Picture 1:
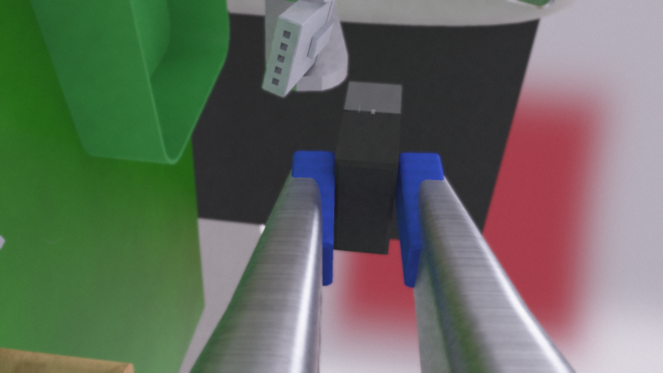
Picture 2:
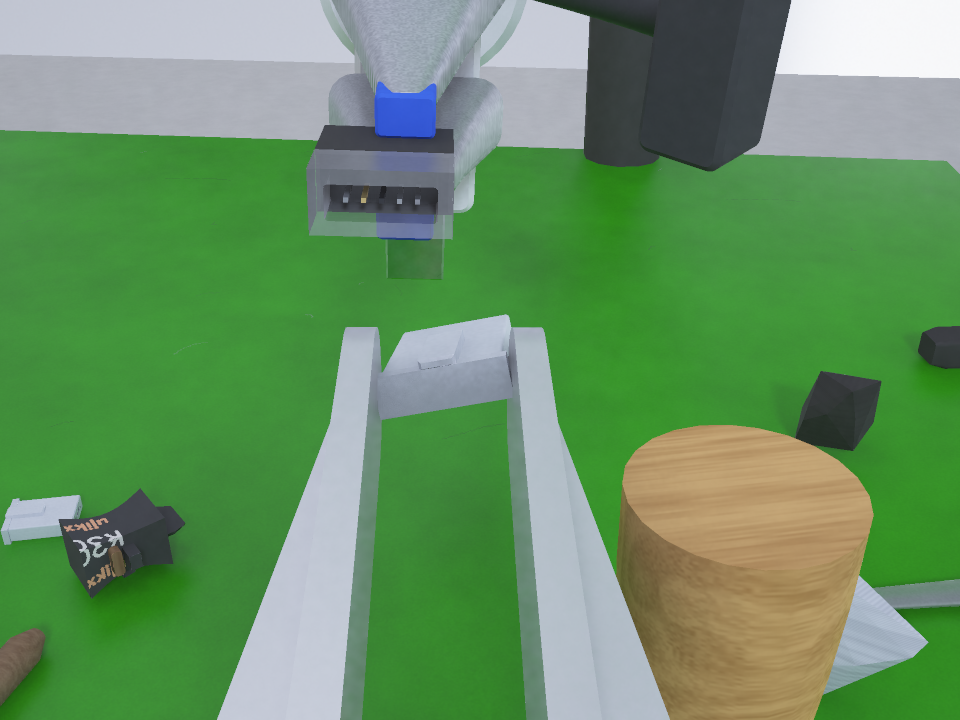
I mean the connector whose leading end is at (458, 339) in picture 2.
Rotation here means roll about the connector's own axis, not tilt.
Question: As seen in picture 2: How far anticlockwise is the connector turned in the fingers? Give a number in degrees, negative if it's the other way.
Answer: +12
